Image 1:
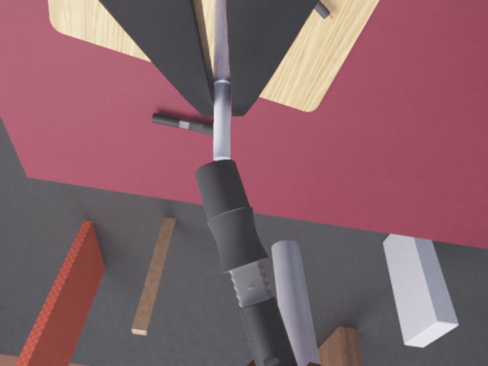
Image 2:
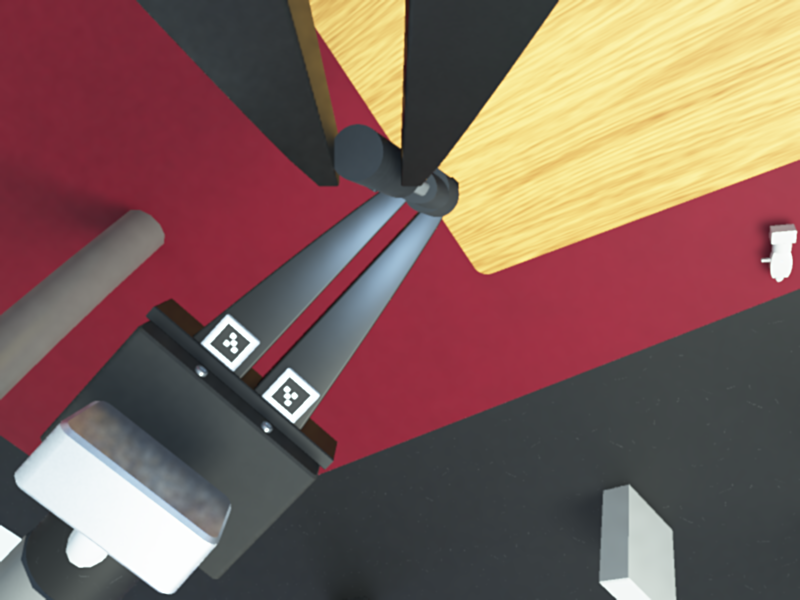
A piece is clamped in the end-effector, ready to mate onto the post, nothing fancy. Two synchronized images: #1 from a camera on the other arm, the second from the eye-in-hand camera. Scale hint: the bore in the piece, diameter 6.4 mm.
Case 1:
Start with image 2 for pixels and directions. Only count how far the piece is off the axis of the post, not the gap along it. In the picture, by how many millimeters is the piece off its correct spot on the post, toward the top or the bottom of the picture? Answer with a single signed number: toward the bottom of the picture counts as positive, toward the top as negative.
+1.5 mm

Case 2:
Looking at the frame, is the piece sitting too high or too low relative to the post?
Too low

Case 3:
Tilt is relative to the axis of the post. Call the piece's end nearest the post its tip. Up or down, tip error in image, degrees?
Down 9.3°

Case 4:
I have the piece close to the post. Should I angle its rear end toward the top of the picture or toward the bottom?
Bottom

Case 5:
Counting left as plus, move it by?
1.9 mm

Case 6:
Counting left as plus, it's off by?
-1.9 mm

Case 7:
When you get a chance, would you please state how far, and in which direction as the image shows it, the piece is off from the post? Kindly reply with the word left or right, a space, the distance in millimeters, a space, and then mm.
right 1.9 mm

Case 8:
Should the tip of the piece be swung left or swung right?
It should be swung left.
